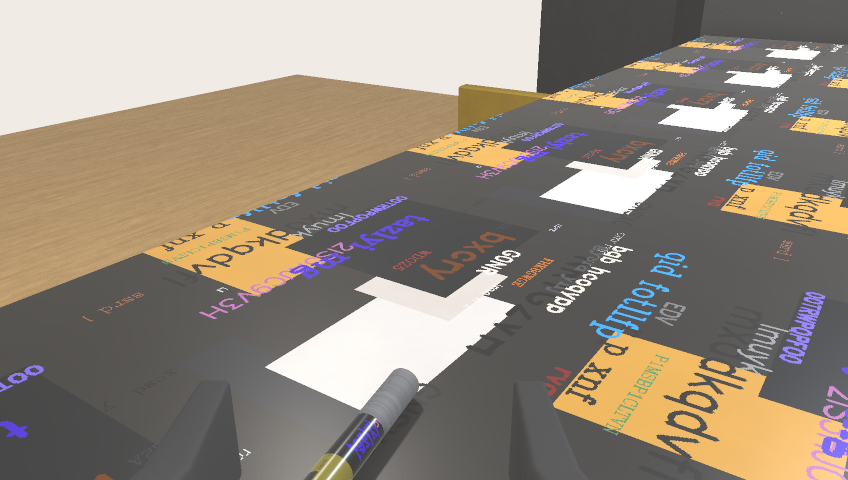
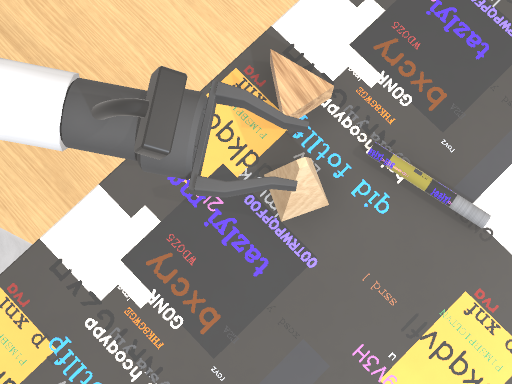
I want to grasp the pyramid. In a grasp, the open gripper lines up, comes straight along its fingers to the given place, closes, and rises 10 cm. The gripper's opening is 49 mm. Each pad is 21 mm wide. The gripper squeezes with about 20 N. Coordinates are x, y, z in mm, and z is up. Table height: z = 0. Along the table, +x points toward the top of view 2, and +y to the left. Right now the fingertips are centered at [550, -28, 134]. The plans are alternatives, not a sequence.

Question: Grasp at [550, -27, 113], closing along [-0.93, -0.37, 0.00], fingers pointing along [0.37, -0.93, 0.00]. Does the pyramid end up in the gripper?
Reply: Yes

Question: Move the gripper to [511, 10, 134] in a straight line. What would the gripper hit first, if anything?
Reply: Nothing

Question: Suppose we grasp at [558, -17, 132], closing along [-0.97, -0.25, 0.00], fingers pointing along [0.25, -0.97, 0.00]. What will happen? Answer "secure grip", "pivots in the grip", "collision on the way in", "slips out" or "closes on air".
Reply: closes on air
